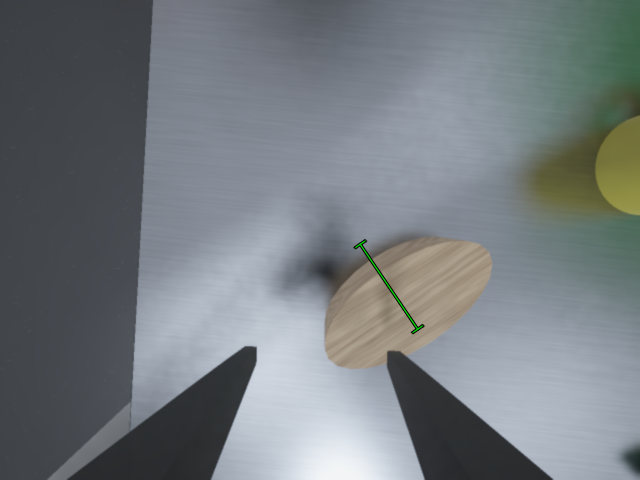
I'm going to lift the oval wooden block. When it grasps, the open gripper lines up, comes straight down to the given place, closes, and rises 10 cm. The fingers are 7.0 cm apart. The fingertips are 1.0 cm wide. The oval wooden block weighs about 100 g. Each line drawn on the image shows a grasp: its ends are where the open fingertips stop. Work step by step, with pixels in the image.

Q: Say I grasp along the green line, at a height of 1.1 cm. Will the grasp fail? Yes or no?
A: Open fingertips: [360, 244] and [417, 329]
Way in: clear.
The fingers overlap it by 2.9 cm from their tips.
Width at the pads: 5.0 cm
Once gripped, the pads press on it head-on.
Weight: about 100 g
Center of mass: [397, 296], 0.1 cm horizontally from the middle of where it's gripped
The pads can hold that.
Answer: No
